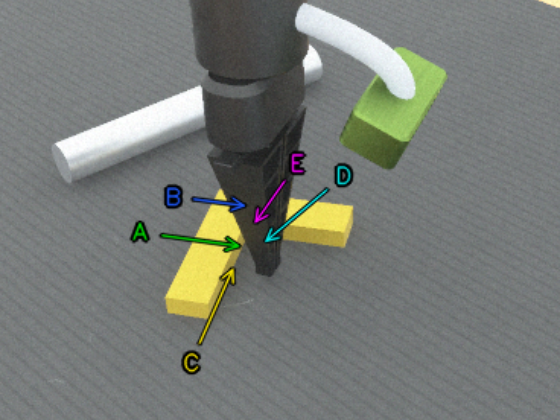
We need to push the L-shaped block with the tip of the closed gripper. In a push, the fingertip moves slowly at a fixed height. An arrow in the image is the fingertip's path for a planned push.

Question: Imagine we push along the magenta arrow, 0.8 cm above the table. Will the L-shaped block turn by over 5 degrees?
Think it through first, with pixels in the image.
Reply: The push goes from (284, 180) to (255, 221).
In the image, it goes mostly down.
The center of mass is at (247, 239).
The push's line passes through the center of mass.
Pushing down, through the center of mass, slides it with almost no turn.
Answer: No.
